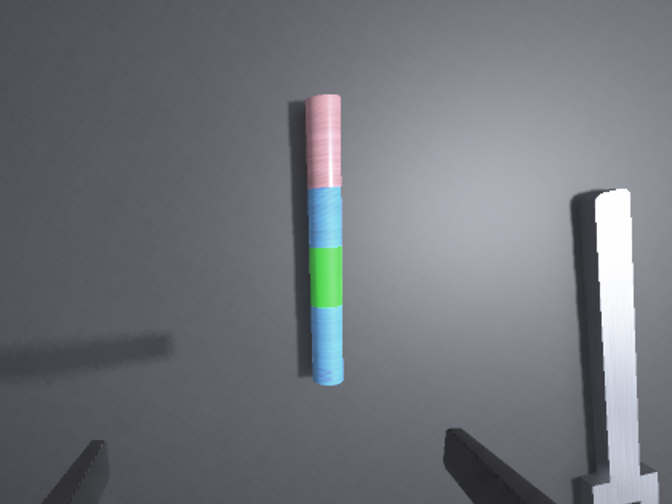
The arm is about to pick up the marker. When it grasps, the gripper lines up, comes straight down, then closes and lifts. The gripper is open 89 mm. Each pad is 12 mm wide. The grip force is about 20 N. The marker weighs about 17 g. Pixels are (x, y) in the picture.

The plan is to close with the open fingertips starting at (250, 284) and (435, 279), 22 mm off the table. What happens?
The fingers miss it, and close on air.
